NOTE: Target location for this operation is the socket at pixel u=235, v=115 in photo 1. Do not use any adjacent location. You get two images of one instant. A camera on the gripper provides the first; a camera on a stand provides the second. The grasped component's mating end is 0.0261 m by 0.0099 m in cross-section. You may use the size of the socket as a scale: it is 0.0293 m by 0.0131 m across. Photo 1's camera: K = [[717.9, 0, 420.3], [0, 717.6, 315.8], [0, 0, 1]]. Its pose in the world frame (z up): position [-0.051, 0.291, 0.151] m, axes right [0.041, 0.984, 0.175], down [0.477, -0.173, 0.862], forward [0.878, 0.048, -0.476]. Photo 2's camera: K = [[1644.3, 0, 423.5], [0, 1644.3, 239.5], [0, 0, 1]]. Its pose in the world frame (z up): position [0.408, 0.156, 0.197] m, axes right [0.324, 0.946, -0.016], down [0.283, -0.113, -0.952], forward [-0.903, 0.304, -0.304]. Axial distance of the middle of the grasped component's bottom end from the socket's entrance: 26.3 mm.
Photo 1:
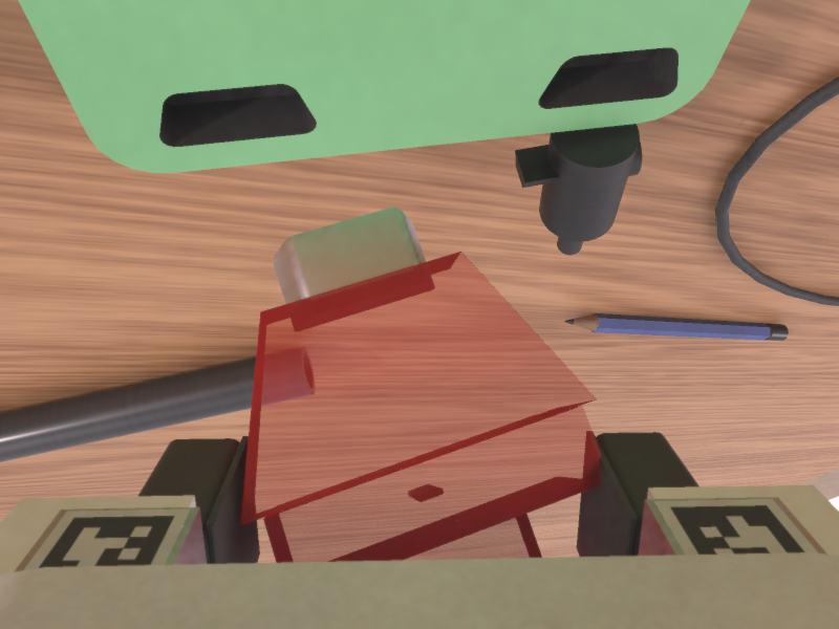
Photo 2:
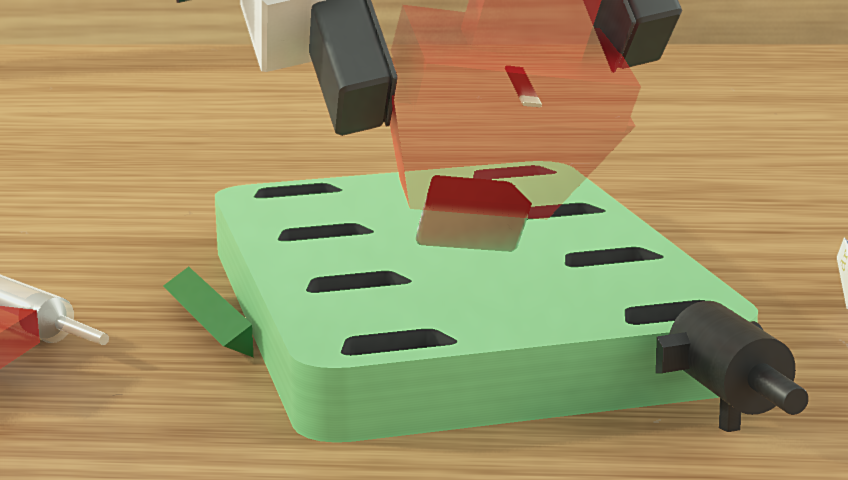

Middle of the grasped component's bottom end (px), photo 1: x=342, y=229
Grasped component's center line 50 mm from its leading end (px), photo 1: x=435, y=509
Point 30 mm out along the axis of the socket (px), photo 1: x=245, y=248
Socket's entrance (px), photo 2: x=395, y=341
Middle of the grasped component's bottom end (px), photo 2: x=462, y=237
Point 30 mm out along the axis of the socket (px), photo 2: x=393, y=224
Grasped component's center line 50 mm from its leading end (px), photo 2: x=516, y=58
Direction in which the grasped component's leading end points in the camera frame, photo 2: [-0.23, 0.81, 0.54]
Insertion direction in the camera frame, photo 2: [0.02, 0.95, 0.30]
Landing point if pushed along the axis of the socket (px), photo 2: x=463, y=338
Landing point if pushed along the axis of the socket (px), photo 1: x=325, y=119
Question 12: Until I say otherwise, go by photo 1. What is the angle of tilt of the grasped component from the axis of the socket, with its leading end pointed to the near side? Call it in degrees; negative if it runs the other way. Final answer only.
19
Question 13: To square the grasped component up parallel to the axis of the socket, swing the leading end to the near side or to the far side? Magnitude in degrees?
Far side, 19°
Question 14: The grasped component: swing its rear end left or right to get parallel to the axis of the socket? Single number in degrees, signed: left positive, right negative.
11
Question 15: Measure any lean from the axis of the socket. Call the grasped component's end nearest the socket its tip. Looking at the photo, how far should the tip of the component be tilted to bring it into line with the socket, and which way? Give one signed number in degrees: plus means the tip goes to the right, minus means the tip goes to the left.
11°
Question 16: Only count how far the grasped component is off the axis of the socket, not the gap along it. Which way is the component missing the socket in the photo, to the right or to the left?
It's missing it to the right.
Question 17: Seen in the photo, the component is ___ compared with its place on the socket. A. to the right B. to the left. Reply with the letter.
A
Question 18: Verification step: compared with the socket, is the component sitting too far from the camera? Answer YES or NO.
YES
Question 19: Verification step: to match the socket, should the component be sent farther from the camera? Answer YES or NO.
NO
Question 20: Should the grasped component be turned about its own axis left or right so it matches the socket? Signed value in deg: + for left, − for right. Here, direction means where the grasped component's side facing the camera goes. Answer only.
0
